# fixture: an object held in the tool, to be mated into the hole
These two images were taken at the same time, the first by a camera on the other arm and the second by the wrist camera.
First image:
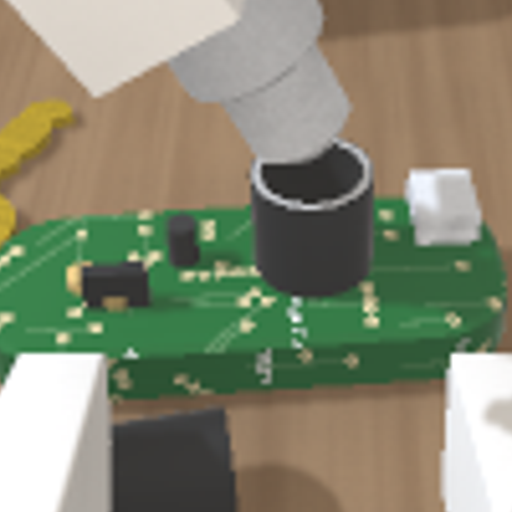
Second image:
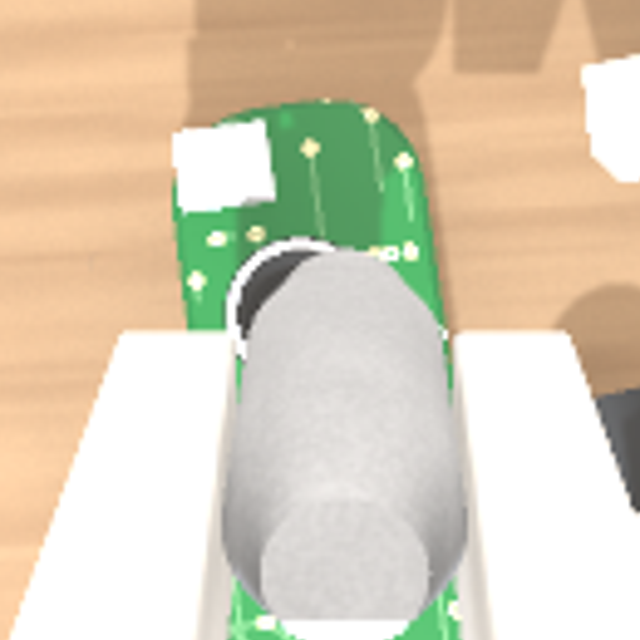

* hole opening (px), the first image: (311, 171)
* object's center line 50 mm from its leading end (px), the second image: (344, 551)
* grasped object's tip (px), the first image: (308, 138)
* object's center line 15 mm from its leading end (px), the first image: (249, 42)
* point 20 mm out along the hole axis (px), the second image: (294, 292)
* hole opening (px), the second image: (300, 312)
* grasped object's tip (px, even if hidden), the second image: (344, 304)

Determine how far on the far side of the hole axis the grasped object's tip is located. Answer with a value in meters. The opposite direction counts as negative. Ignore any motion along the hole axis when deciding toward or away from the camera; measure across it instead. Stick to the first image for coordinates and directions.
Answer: -0.0046

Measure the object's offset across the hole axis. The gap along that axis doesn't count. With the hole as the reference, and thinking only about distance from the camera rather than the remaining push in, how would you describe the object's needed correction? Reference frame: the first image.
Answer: Further from the camera

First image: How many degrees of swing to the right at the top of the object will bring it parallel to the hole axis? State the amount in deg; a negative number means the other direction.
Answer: 26
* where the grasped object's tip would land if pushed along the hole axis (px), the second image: (344, 312)
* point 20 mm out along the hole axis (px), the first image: (309, 36)
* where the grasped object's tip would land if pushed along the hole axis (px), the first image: (309, 193)

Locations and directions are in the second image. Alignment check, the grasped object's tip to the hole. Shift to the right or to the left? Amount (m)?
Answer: left, 0.0046 m

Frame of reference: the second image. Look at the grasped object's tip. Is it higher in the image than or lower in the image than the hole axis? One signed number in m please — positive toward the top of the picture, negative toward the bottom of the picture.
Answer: 0.0000

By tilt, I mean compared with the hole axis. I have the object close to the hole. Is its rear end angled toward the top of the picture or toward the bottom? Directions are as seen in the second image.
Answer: Bottom

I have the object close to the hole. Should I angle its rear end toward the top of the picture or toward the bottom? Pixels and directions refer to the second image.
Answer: Top
